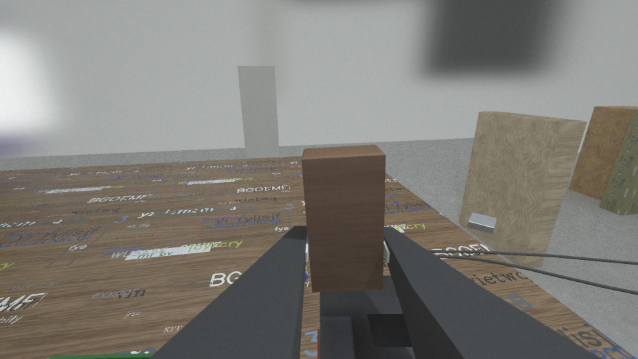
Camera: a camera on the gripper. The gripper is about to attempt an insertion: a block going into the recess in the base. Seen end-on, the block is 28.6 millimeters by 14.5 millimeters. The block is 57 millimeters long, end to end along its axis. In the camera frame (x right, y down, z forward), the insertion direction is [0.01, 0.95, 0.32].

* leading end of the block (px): [345, 280]
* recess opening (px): [407, 329]
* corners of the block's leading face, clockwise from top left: [314, 271], [374, 268], [380, 289], [314, 292]
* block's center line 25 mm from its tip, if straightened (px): [347, 228]
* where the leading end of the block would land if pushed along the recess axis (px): [344, 305]
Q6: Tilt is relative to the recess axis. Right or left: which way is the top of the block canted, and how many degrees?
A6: Left, 3 degrees
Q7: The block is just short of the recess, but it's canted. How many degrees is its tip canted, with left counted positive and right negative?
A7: -3°
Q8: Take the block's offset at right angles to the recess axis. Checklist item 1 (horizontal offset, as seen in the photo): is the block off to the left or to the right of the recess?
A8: Left
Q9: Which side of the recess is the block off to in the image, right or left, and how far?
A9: Left, 26.2 mm
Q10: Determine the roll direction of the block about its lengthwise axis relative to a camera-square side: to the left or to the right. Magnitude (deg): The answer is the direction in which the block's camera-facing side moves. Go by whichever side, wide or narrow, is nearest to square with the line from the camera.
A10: 4° right
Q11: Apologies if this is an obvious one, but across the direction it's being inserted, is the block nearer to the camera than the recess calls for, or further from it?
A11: further
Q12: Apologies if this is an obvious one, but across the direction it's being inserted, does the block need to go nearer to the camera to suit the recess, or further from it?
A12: nearer
